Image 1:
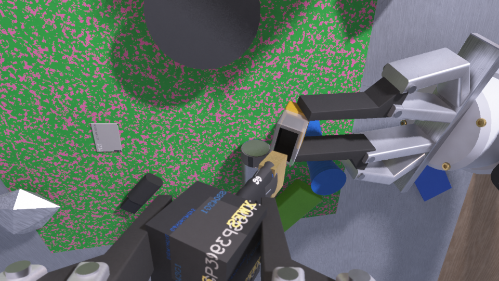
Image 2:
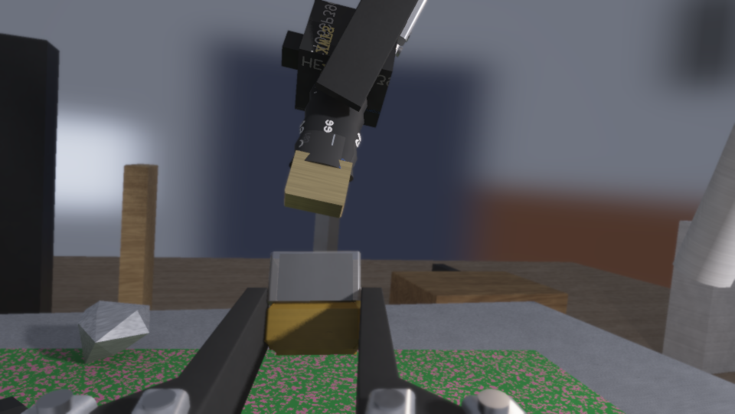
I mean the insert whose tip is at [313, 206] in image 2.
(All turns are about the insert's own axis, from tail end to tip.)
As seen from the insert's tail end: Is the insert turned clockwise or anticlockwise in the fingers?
Clockwise

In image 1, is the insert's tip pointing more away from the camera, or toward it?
Away
